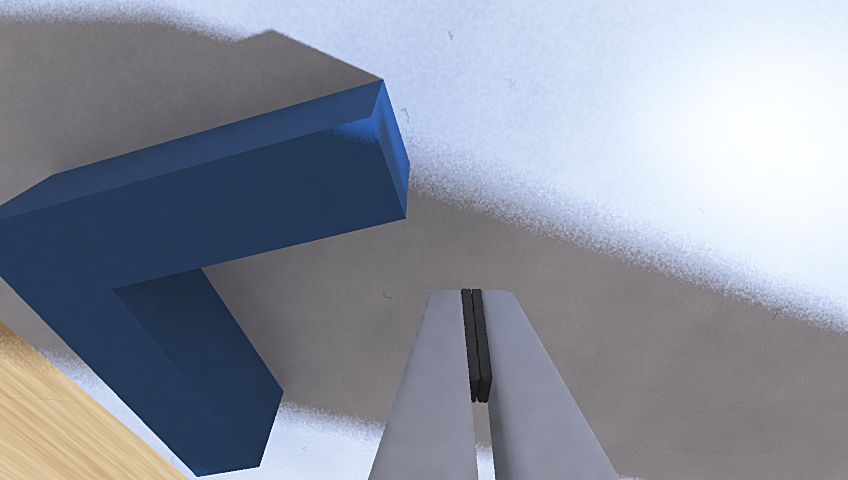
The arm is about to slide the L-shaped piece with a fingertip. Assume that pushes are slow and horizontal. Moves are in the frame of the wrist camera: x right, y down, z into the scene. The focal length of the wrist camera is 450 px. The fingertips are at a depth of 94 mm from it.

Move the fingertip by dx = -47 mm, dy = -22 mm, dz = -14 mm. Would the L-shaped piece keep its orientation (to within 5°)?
No
